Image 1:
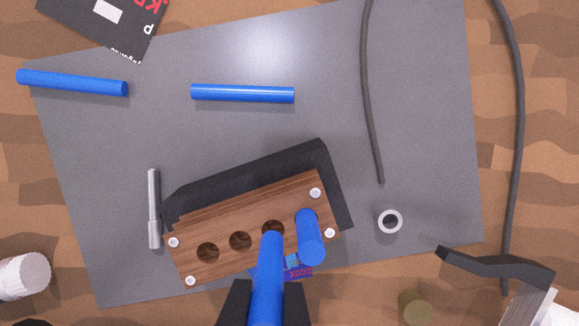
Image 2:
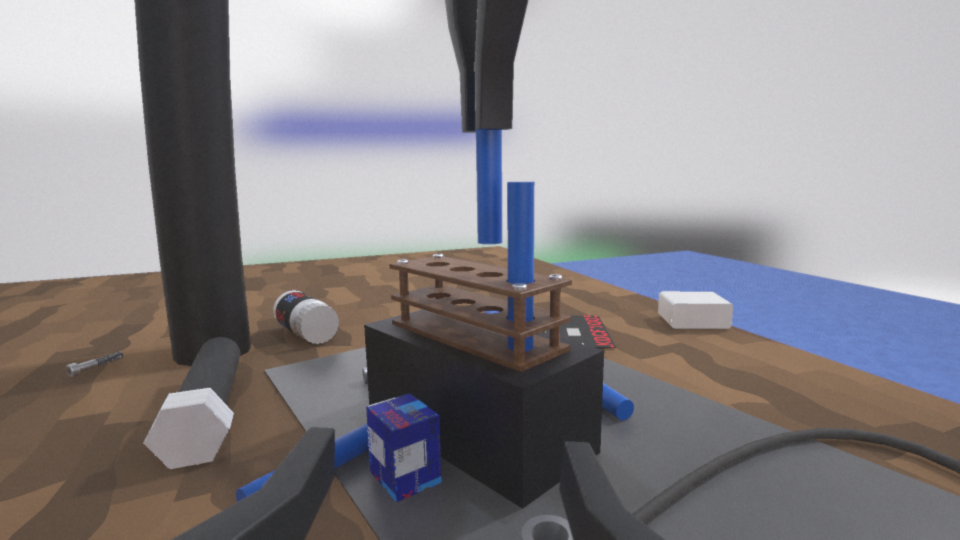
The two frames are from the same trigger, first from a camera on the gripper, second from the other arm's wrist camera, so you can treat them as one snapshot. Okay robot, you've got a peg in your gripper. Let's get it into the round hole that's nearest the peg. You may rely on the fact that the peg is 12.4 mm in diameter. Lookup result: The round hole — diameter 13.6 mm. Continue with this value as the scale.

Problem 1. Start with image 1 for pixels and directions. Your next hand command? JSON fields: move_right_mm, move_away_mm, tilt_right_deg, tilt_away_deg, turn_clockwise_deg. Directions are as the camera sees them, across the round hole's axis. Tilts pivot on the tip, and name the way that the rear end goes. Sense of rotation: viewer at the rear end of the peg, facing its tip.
{"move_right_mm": 0.0, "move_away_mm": 0.3, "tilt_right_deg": 0, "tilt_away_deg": 0, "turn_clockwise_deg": 0}
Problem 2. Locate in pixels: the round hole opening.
[273, 230]
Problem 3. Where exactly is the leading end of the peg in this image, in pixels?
[272, 241]
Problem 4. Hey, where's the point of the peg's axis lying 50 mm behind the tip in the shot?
[267, 291]
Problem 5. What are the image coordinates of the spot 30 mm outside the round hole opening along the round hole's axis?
[270, 252]
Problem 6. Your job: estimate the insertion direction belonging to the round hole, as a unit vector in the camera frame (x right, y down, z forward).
[-0.01, -0.18, 0.98]
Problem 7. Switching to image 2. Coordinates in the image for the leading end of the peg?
[490, 242]
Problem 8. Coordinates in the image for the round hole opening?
[489, 274]
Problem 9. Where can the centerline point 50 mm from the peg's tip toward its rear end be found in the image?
[488, 136]
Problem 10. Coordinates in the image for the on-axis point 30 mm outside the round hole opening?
[489, 213]
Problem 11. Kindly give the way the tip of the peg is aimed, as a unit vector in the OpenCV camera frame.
[0.01, 0.98, 0.20]
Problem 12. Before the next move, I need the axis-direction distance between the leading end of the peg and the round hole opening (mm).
16.0 mm
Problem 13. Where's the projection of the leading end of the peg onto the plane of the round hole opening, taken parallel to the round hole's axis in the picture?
[490, 274]
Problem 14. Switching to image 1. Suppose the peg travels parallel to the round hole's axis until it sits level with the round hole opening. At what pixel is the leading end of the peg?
[273, 230]
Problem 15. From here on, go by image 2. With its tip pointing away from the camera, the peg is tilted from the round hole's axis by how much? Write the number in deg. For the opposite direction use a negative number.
0
